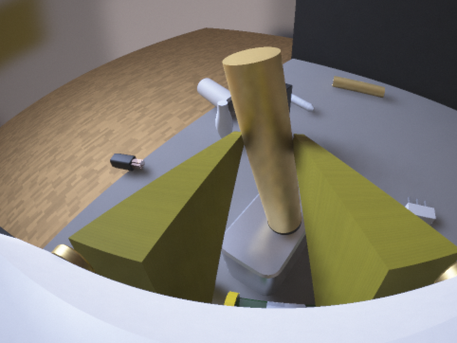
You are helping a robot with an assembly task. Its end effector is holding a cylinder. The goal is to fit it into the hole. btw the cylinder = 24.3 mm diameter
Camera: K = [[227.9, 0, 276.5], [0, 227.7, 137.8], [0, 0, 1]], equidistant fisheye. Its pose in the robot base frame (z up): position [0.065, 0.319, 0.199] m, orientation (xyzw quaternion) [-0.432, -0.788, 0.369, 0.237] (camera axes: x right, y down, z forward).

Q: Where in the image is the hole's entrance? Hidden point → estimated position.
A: [284, 220]
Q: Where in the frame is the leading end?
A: [284, 218]
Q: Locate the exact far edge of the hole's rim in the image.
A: [286, 206]
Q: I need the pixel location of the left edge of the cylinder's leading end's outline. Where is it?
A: [268, 217]
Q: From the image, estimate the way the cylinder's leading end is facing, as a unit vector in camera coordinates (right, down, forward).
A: [0.14, 0.80, 0.59]
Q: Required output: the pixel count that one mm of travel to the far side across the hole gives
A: 1.2
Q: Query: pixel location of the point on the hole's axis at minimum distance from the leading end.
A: [284, 218]
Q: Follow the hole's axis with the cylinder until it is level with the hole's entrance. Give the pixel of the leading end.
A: [284, 220]
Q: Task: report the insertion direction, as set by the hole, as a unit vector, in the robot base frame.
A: [0.00, 0.00, -1.00]
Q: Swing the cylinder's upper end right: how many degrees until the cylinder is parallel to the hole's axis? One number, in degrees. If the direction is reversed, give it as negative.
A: 11
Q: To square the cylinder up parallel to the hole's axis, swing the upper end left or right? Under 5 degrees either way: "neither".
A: Right
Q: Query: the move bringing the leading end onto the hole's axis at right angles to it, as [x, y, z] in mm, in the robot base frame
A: [0.0, 0.0, 0.0]
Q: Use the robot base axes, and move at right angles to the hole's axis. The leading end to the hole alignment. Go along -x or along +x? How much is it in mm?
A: 0.0 mm
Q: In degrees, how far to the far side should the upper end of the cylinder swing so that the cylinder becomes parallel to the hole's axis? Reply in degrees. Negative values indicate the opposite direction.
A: 0
